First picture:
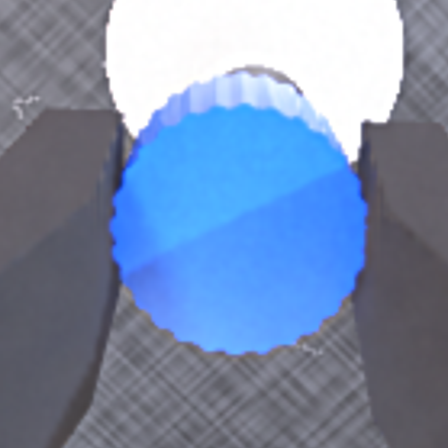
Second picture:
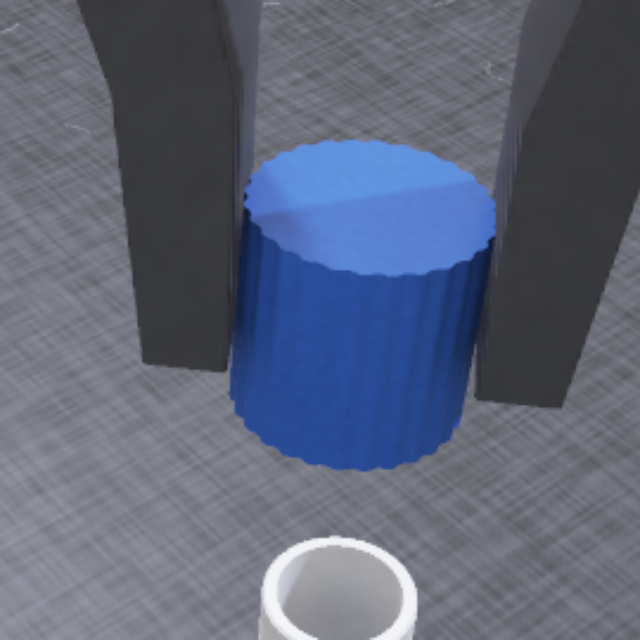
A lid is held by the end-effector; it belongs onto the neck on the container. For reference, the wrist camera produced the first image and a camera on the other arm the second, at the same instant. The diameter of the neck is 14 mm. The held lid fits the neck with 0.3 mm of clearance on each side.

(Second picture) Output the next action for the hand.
Swing the lid's rear end 5° to the near side, pivoting on its leading end. Move the lid 1.4 mm right. Then push it straight on.
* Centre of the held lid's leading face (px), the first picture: [237, 182]
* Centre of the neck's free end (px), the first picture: [254, 120]
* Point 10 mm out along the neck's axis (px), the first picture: [254, 146]
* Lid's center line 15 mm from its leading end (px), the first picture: [239, 221]
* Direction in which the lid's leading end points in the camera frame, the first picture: [-0.02, -0.18, 0.98]
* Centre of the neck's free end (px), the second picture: [339, 593]
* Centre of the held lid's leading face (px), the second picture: [345, 394]
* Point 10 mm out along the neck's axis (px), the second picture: [348, 518]
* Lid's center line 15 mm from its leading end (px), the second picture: [366, 237]
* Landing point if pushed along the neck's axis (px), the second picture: [324, 588]
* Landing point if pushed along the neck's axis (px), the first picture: [240, 116]
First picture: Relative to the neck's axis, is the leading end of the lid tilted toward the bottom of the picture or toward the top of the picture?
Down
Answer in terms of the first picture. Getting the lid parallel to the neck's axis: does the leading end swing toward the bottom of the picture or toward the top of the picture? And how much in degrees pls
Up, 5°
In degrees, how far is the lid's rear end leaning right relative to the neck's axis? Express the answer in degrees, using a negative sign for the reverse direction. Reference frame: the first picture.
1
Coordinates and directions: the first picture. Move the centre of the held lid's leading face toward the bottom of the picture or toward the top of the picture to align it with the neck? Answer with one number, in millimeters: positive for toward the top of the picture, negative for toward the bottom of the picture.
-0.4
